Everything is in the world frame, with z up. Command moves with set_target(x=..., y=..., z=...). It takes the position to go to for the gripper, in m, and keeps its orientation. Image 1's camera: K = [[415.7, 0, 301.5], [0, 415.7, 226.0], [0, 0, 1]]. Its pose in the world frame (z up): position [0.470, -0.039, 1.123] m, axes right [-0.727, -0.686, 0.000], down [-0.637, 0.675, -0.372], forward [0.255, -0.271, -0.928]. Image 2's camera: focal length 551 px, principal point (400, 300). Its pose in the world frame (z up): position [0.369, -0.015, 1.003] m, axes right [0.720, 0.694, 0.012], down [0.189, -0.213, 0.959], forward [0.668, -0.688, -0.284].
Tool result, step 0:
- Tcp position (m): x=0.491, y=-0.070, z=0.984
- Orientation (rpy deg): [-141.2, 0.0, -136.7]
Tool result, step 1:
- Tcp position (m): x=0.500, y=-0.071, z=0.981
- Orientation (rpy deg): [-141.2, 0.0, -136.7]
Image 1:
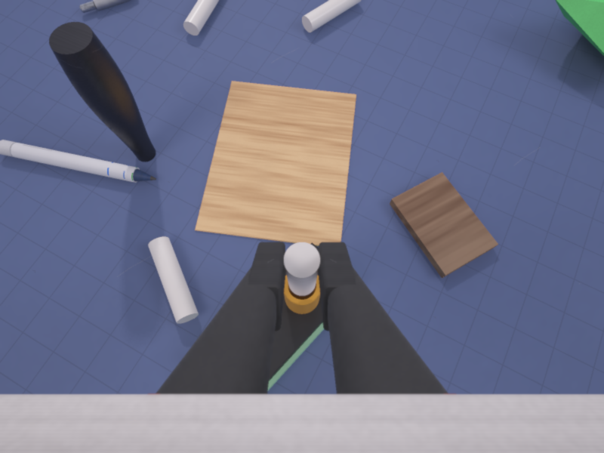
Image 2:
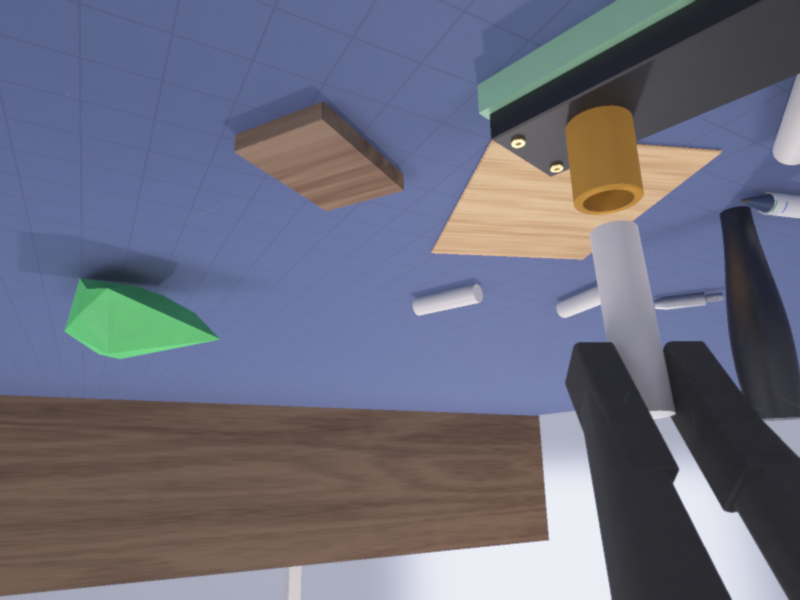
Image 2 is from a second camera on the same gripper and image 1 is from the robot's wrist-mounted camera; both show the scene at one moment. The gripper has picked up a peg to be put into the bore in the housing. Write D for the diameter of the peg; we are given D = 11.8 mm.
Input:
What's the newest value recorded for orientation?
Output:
[-141.2, 0.0, -136.7]
